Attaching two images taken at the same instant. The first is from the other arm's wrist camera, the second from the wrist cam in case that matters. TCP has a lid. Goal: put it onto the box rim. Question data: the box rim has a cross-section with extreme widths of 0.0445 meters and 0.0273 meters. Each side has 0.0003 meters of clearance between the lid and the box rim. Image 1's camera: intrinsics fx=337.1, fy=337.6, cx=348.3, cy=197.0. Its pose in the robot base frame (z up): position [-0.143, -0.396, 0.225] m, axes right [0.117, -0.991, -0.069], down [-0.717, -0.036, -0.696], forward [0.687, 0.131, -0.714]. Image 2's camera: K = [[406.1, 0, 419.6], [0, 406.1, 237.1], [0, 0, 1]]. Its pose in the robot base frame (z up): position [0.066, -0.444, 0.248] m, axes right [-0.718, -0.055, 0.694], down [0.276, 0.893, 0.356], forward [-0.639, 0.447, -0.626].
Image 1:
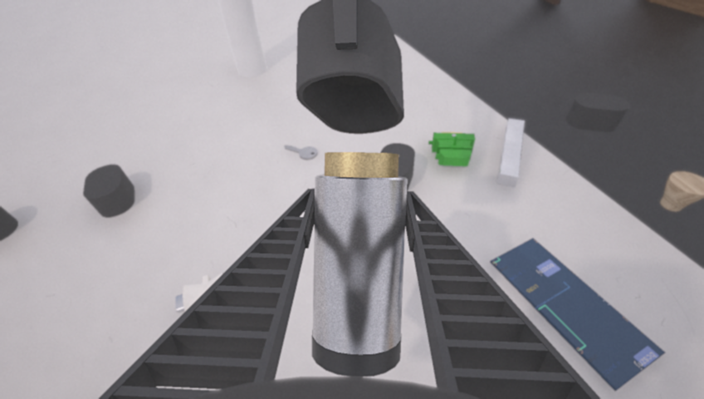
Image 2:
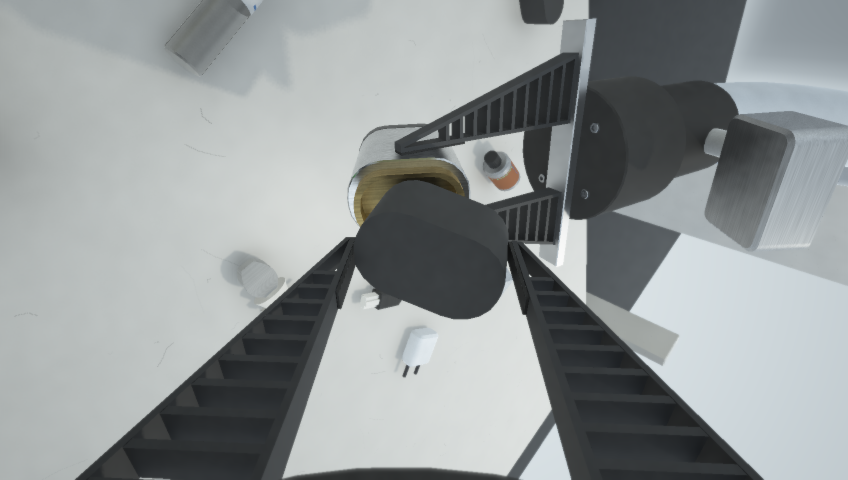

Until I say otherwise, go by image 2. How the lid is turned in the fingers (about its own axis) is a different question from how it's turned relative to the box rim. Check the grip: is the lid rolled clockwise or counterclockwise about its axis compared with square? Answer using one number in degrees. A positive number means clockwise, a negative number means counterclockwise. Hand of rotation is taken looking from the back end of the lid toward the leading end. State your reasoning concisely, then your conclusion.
Across its leading end, its midline runs from (380, 205) to (504, 254)
Square in the fingers, that would run from (378, 222) to (509, 237)
So it's rolled about 17° clockwise
Final answer: 17

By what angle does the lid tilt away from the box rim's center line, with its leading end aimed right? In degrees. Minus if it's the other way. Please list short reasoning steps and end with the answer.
Leading end at (441, 229)
20 mm back along its center line: (430, 258)
If it were straight, that would be at (447, 256)
The difference has a component of 17.4 px left
At about 3.09 px/mm, that's 17.4 / 3.09 = 5.6 mm
Its back end leans asin(5.6 / 20) = 16° that way, so its leading end points right
Final answer: 16

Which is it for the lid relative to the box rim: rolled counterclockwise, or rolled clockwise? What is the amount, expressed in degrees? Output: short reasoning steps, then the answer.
Across its leading end, its midline runs from (380, 205) to (504, 254)
Matched to the box rim, that would run from (378, 225) to (509, 234)
So it's rolled about 20° clockwise
Final answer: Clockwise, 20°

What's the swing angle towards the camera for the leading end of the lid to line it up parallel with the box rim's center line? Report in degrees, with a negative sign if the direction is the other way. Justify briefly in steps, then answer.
Leading end at (441, 229)
20 mm back along its center line: (430, 258)
If it were straight, that would be at (447, 256)
The difference has a component of 0.8 px away from the camera
At about 2.67 px/mm, that's 0.8 / 2.67 = 0.3 mm
Its back end leans asin(0.3 / 20) = 1° that way, so its leading end points towards the camera
Final answer: -1

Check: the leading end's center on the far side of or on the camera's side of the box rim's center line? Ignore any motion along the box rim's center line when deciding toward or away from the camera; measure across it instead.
Far side

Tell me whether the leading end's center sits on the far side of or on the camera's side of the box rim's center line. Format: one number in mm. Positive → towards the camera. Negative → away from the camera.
-4.3

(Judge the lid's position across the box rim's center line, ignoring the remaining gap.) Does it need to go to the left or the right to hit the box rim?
left

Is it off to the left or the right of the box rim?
right
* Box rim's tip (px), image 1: (361, 154)
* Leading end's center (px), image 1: (353, 109)
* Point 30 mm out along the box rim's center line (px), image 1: (363, 77)
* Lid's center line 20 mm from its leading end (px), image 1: (353, 59)
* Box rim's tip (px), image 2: (409, 207)
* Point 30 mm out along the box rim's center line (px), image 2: (412, 241)
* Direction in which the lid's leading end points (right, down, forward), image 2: [0.23, -0.49, 0.84]
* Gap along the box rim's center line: 15.9 mm
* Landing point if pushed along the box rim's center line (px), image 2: (437, 212)
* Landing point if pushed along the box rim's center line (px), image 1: (352, 153)
